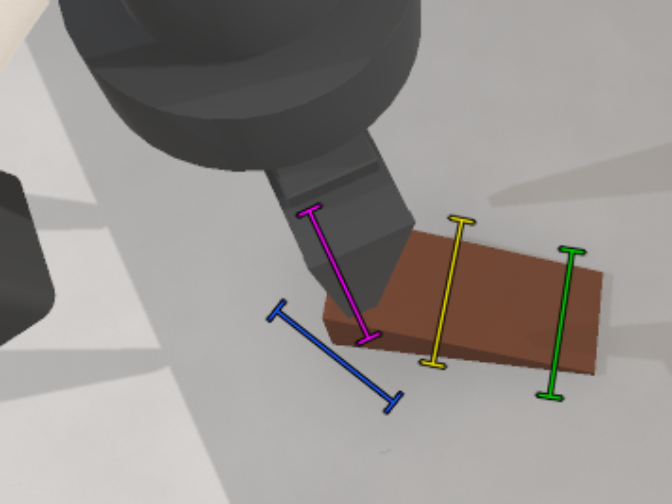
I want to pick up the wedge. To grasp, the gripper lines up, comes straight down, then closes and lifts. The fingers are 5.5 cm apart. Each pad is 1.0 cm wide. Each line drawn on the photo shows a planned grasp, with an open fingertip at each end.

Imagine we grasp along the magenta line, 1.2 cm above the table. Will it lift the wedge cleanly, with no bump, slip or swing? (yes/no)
no
